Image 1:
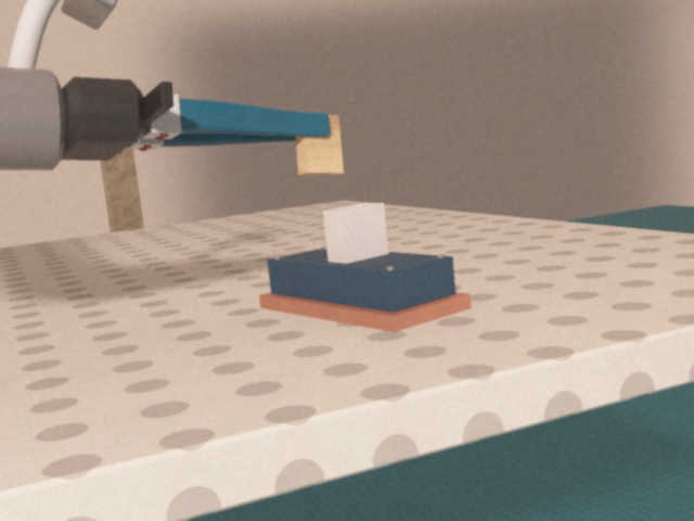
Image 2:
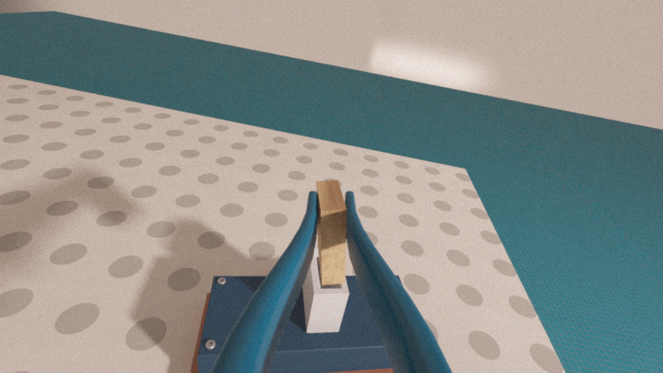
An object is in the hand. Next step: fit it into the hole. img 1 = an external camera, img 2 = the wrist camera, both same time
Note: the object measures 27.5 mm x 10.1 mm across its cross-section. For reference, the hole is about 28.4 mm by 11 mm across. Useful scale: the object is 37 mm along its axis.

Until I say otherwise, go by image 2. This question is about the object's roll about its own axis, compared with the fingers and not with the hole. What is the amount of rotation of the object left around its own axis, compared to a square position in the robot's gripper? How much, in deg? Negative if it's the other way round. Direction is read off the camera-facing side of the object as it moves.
-6

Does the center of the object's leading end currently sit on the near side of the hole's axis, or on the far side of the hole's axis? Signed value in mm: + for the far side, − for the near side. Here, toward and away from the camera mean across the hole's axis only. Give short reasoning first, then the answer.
Image 2: lower end at (330, 263), hole at (327, 267)
Image 1: lower end at (321, 174), hole at (353, 206)
Let g be the gap along the axis, d the offset away from image 2's camera, and s the offset to the right in image 2
s ≈ 1.1 mm
In image 2 it looks 2.0 mm out along the axis: 0.7 g + 0.71 d = 2.0
In image 1 it looks 22.7 mm out along the axis: 1.0 g + 0.04 d - 0.09 s = 22.7
Solving: g = 23.6 mm, d = -20.5 mm
So: -20.5

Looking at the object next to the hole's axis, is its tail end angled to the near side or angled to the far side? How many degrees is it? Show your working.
Lower end at (330, 263)
30 mm back along its center line: (330, 208)
If it were straight, that would be at (341, 213)
The difference has a component of 3.6 px to the far side
At about 1.37 px/mm, that's 3.6 / 1.37 = 2.6 mm
Its tail end leans asin(2.6 / 30) = 5° that way, so its lower end points to the near side
So: 5 degrees to the far side

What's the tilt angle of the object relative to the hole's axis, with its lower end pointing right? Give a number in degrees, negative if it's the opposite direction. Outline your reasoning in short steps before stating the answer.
Lower end at (330, 263)
30 mm back along its center line: (330, 208)
If it were straight, that would be at (341, 213)
The difference has a component of 12.0 px left
At about 2.34 px/mm, that's 12.0 / 2.34 = 5.1 mm
Its tail end leans asin(5.1 / 30) = 10° that way, so its lower end points right
So: 10
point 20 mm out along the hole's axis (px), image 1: (350, 176)
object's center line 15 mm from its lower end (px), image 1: (319, 150)
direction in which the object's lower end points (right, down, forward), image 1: [0.08, 1.00, -0.04]
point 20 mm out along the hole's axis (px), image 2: (332, 241)
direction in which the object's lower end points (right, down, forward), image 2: [0.00, 0.90, 0.43]
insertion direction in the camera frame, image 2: [-0.16, 0.84, 0.52]
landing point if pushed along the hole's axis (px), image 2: (323, 296)
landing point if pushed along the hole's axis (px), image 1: (325, 211)

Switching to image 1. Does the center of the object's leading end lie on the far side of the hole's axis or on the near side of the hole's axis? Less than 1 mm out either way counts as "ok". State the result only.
near side

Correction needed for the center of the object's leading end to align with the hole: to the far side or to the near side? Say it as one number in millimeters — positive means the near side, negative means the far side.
-8.4
